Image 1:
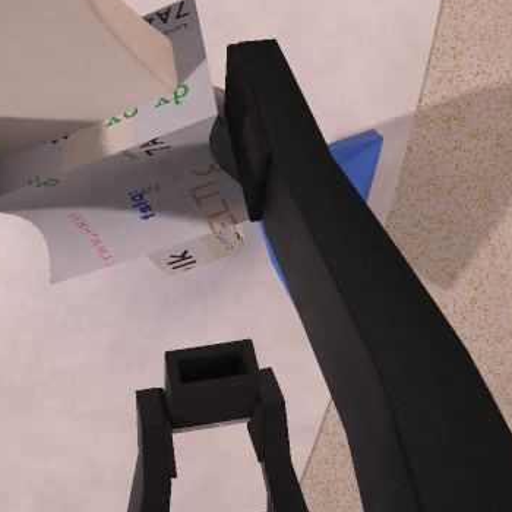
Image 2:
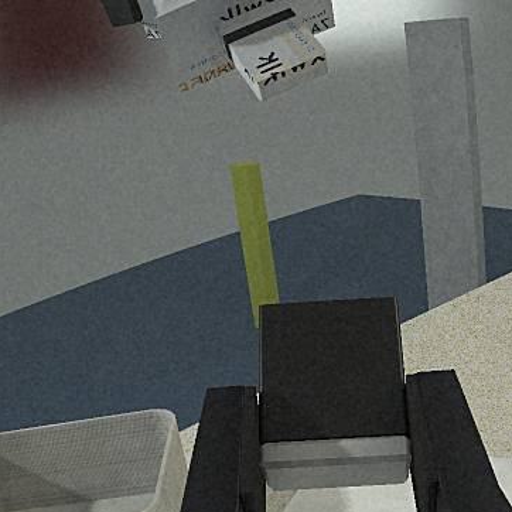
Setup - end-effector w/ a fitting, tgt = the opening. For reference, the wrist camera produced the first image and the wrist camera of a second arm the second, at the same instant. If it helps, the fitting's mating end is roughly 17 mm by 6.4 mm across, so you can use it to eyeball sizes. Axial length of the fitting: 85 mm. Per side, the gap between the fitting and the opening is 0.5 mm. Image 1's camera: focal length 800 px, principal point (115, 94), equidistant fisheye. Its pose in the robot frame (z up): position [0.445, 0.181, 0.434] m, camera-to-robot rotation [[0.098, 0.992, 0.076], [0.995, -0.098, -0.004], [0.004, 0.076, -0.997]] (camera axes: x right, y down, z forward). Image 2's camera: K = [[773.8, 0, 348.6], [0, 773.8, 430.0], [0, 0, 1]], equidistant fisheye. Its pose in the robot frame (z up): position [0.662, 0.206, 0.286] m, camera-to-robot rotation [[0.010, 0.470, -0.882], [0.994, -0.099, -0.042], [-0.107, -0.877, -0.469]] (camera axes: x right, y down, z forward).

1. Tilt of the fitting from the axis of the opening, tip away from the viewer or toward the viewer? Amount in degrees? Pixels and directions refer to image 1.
away, 7.6°
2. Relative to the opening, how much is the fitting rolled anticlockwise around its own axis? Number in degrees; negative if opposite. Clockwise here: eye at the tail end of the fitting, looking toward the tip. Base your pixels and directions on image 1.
-3.9
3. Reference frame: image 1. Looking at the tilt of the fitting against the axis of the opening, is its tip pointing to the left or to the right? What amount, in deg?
right, 23.9°
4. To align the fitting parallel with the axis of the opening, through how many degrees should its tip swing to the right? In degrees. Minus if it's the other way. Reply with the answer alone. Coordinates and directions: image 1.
-23.9
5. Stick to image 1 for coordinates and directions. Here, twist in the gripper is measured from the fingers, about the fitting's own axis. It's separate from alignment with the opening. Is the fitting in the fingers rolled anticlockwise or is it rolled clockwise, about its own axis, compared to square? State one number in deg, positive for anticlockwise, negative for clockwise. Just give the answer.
-1.4
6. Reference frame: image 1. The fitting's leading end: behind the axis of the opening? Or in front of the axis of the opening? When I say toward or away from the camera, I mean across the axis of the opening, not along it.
in front
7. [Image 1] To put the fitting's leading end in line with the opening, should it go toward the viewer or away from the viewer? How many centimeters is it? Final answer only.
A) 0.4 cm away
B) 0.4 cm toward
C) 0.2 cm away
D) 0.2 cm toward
A
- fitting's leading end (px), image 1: (204, 250)
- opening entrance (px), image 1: (212, 366)
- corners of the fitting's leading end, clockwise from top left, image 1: (165, 249), (240, 224), (245, 250), (168, 275)
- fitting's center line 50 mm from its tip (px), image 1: (78, 102)
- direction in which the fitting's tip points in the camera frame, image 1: [0.46, 0.59, 0.66]
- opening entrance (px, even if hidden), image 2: (329, 319)
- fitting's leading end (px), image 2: (294, 77)
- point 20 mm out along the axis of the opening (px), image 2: (325, 228)
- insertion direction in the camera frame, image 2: [0.05, 0.93, -0.37]
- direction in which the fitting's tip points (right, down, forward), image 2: [0.47, 0.82, -0.33]
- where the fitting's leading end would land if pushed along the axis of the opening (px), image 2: (298, 313)
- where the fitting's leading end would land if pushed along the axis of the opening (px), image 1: (194, 379)
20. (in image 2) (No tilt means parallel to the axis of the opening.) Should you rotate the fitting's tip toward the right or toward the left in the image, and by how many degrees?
Toward the left, 25.0°
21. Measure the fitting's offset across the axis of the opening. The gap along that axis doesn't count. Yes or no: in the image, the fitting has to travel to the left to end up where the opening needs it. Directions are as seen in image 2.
No
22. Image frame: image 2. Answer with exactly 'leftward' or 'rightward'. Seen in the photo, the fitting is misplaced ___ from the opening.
leftward
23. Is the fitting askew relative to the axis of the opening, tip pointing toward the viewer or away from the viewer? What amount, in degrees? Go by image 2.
toward, 0.6°
